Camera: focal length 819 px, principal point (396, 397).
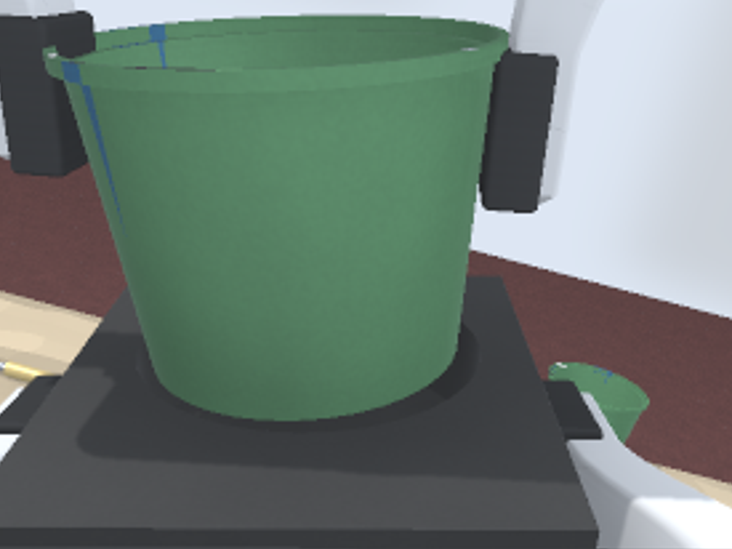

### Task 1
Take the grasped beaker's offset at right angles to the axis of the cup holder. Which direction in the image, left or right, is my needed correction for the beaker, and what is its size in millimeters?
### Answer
Right, 0.7 mm

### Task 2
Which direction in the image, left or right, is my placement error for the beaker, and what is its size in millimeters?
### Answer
Left, 0.7 mm

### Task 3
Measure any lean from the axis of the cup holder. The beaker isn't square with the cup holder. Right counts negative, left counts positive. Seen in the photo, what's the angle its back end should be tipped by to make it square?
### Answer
-2.7°

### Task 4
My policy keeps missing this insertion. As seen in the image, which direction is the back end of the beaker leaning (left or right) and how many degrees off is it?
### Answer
Left, 2.7 degrees

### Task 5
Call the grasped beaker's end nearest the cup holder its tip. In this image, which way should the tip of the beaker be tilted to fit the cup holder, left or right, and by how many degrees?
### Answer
Left, 2.7 degrees

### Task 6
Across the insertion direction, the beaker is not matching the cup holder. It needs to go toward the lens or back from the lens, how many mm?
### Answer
Back from the lens, 6.2 mm.

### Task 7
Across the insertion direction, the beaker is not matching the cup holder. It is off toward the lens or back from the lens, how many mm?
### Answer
Toward the lens, 6.2 mm.

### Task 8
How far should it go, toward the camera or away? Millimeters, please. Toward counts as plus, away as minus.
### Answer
-6.2 mm
